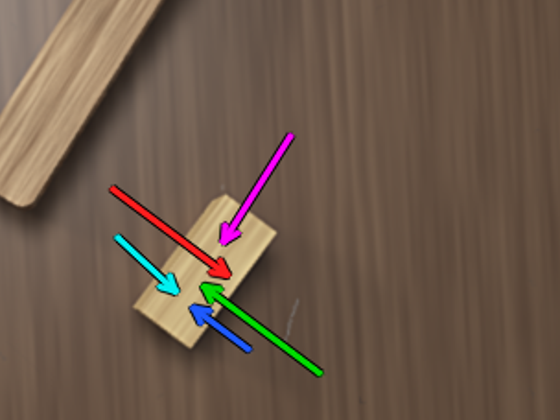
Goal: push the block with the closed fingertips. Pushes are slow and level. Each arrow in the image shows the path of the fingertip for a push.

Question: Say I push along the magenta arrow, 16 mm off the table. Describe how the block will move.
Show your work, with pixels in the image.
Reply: The push goes from [290, 135] to [223, 241].
In the image, it goes mostly down.
The center of mass is at [202, 271].
The push's line passes through the center of mass.
Pushing down, through the center of mass, slides it with almost no turn.
Answer: It slides along with almost no turn.
